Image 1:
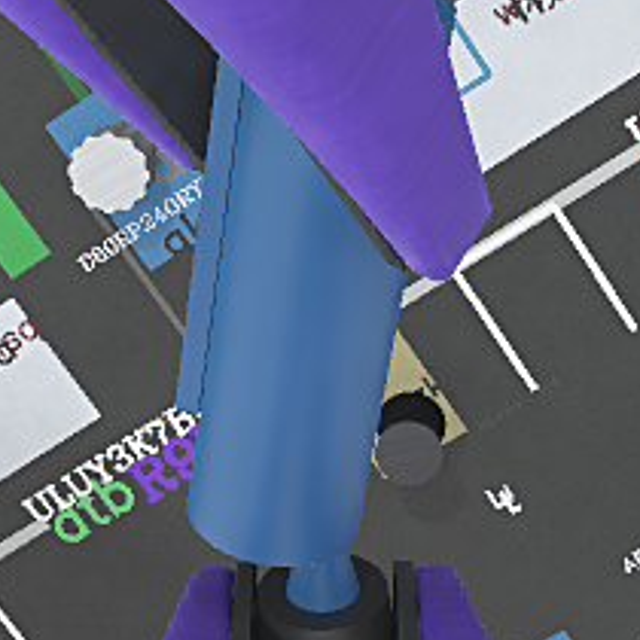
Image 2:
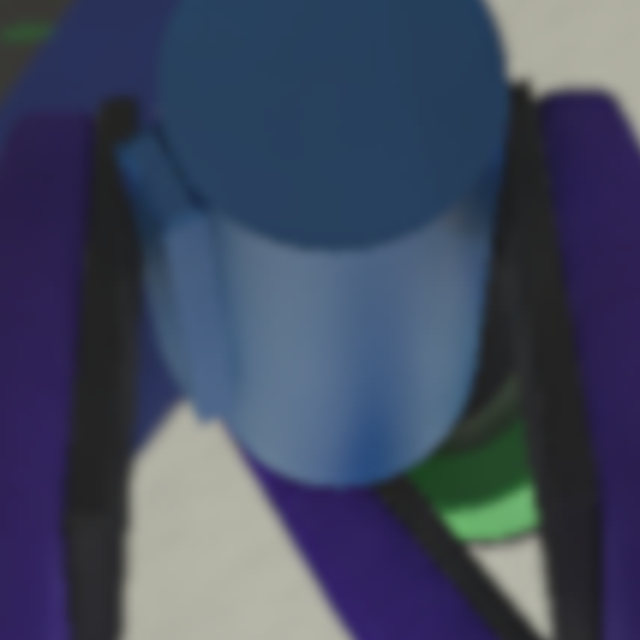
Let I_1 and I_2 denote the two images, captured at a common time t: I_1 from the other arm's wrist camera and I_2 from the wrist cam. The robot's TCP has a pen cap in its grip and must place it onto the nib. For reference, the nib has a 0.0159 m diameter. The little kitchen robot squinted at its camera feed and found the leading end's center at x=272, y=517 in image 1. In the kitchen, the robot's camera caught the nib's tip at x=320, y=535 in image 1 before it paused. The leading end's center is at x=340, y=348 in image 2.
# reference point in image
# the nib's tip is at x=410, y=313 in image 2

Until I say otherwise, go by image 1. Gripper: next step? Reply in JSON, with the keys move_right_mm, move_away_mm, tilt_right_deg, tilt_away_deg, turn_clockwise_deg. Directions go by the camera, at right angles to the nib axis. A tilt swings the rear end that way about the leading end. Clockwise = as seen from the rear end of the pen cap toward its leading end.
{"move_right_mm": 5.0, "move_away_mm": -1.4, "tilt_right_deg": -10, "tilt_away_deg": 0, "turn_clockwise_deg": 0}
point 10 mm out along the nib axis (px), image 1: x=318, y=455
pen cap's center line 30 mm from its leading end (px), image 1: x=313, y=266
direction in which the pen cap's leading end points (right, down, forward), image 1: [-0.15, 0.88, 0.44]
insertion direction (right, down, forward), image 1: [0.02, 0.89, 0.45]
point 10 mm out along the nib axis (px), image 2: x=392, y=293
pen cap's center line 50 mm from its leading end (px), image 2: x=334, y=124
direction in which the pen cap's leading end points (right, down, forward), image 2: [-0.01, 0.47, 0.88]
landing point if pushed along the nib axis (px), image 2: x=343, y=351
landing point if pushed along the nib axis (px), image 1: x=273, y=529

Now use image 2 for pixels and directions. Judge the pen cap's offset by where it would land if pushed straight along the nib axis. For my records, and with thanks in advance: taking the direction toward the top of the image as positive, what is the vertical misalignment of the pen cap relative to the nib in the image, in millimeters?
-2 mm

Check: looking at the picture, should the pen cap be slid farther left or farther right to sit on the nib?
Farther right

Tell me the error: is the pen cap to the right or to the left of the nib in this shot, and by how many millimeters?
To the left, 5 millimeters

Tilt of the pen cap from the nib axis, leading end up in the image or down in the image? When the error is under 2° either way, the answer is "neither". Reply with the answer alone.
down

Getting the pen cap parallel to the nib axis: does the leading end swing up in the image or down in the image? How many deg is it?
up, 7°
